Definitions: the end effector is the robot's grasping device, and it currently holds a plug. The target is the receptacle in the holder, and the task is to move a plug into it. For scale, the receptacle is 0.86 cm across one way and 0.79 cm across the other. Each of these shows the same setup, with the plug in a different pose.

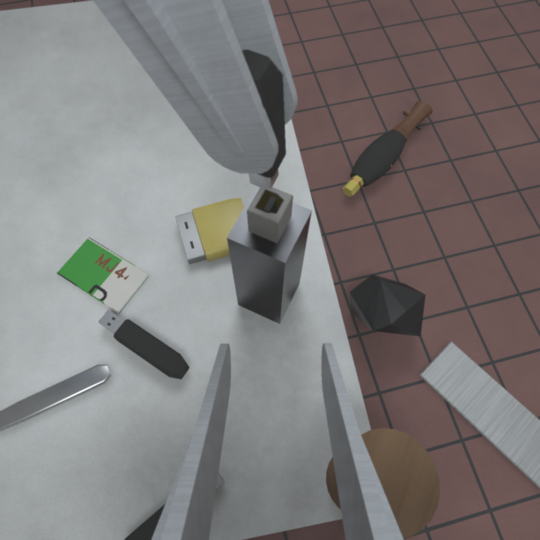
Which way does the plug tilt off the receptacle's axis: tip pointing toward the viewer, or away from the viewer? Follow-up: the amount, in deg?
away, 6°

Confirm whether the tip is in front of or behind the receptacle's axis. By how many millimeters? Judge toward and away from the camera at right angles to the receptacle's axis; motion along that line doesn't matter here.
behind, 0.8 mm
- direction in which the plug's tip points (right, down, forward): [0.06, 0.32, 0.95]

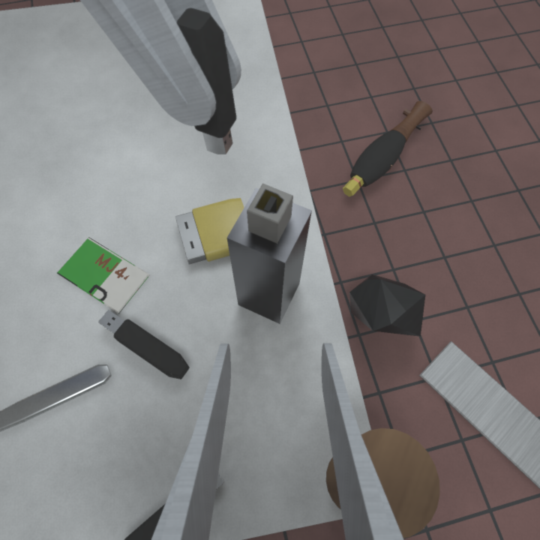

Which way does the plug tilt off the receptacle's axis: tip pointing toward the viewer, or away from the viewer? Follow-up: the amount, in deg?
toward, 1°

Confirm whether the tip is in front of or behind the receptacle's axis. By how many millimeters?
behind, 22.5 mm
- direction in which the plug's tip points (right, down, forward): [0.05, 0.42, 0.90]

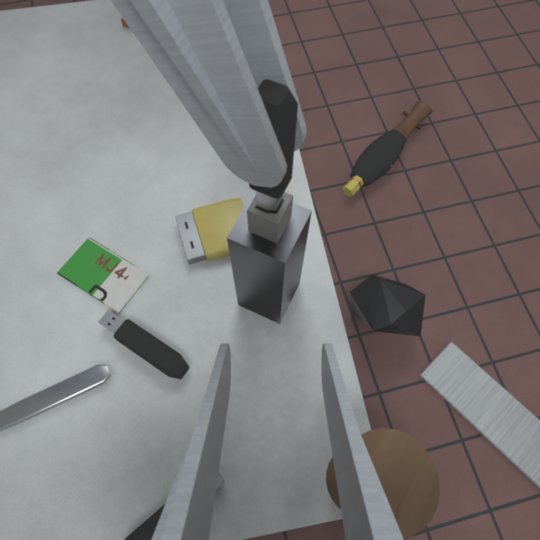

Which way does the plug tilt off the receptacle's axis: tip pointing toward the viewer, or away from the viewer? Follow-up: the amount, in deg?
0°

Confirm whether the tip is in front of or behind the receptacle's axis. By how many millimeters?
0.0 mm
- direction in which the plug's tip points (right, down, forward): [-0.01, 0.41, 0.91]

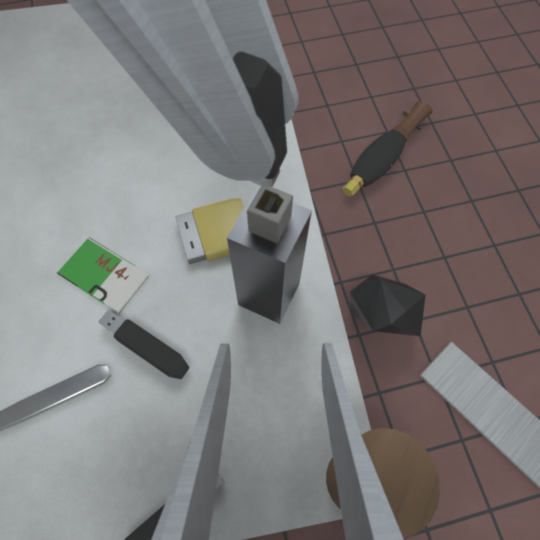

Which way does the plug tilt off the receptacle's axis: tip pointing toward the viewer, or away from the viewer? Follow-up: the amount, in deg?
away, 11°

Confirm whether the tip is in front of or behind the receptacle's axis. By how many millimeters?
in front, 3.3 mm
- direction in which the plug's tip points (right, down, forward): [0.07, 0.23, 0.97]

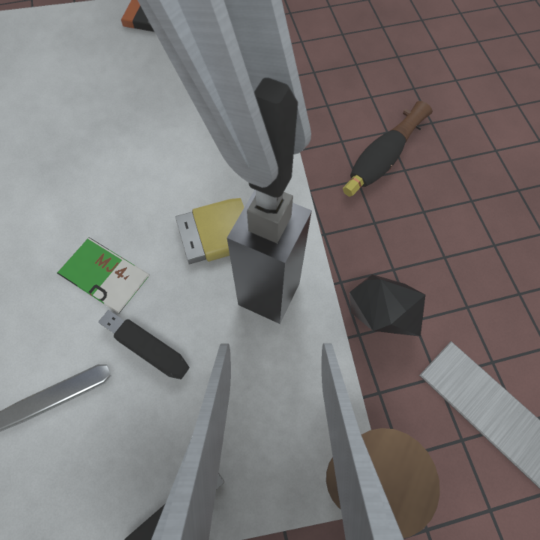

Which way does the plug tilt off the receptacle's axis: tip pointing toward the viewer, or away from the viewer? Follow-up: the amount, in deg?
0°

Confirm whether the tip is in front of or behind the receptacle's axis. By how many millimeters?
in front, 0.2 mm
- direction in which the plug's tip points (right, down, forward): [-0.01, 0.41, 0.91]

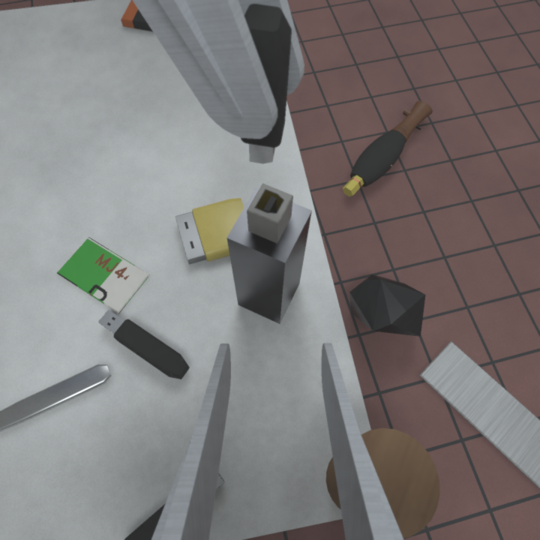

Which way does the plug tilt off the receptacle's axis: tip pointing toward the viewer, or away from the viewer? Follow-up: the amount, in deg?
away, 4°

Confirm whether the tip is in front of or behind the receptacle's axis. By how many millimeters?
behind, 4.8 mm
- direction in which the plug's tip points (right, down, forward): [-0.02, 0.34, 0.94]

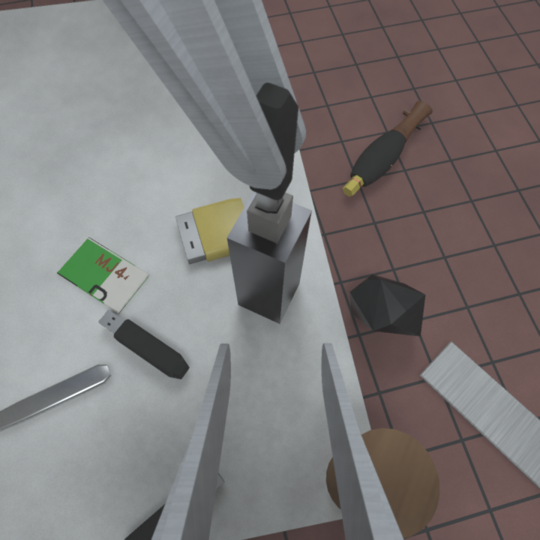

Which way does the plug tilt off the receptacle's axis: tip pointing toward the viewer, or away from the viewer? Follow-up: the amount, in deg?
0°

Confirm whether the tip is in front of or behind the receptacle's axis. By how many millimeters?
0.0 mm
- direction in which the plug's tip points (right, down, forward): [-0.01, 0.40, 0.92]

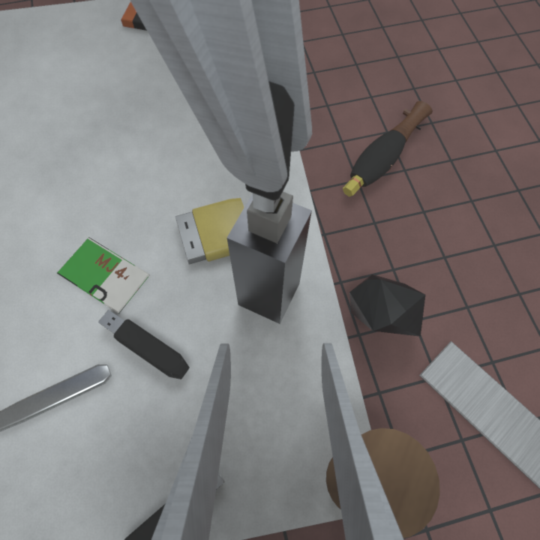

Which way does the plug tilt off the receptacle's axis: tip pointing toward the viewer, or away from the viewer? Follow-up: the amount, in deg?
0°

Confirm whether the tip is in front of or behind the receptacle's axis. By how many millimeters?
in front, 1.9 mm
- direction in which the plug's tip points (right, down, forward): [-0.01, 0.41, 0.91]
